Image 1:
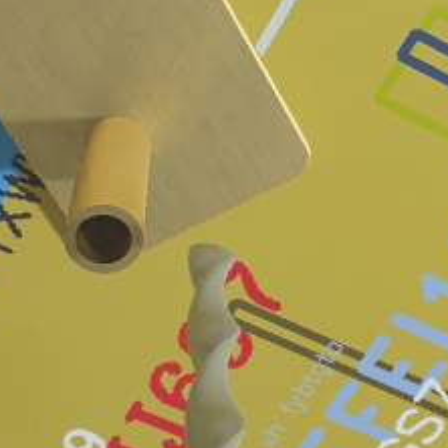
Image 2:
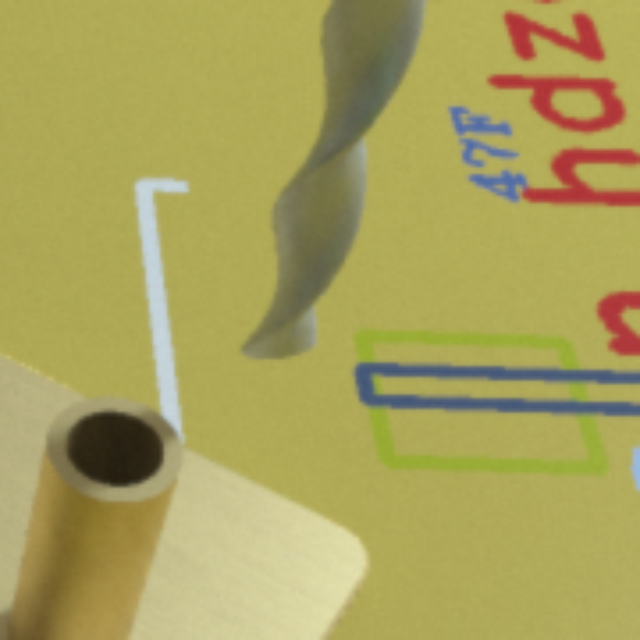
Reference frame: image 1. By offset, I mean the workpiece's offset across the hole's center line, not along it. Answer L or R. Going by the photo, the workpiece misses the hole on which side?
R

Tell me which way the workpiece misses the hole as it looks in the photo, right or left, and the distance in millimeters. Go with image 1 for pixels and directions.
Right, 16.3 millimeters

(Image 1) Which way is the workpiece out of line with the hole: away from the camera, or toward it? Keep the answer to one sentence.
It is out of line toward the camera.

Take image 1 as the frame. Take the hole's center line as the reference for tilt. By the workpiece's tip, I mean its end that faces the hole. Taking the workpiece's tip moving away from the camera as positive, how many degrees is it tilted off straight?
2°

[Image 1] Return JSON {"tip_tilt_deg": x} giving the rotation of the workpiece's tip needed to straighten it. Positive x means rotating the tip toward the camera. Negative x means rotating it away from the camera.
{"tip_tilt_deg": 2}
